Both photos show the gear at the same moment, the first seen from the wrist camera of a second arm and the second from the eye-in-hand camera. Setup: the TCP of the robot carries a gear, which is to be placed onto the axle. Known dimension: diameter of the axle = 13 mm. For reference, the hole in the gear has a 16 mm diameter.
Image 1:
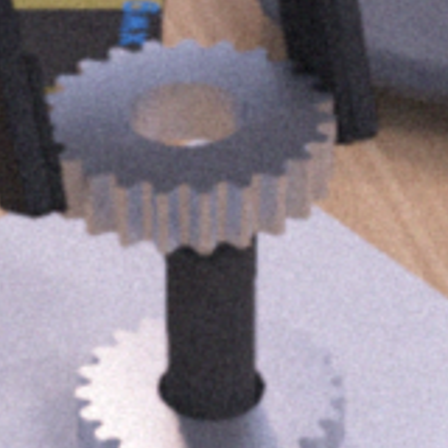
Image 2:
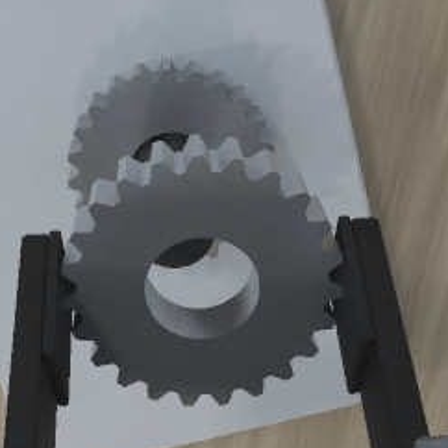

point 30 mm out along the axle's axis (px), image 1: (210, 38)
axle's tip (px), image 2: (174, 232)
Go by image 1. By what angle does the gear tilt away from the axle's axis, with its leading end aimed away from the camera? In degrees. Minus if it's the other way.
0
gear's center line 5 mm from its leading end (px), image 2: (200, 276)
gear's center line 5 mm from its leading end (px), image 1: (186, 138)
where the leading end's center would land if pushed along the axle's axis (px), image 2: (196, 230)
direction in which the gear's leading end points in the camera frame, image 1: [0.01, 0.75, 0.67]
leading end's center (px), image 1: (186, 171)
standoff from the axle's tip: 10.9 mm
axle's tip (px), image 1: (210, 233)
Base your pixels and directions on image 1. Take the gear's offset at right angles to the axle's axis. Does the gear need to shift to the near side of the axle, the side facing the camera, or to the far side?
far
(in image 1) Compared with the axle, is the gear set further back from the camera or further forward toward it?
Further forward
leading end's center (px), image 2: (199, 261)
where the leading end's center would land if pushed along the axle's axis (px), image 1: (187, 238)
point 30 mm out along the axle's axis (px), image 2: (179, 328)
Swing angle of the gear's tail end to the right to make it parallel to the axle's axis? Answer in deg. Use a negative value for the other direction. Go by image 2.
0
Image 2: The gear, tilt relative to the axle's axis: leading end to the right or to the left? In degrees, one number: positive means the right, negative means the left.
0
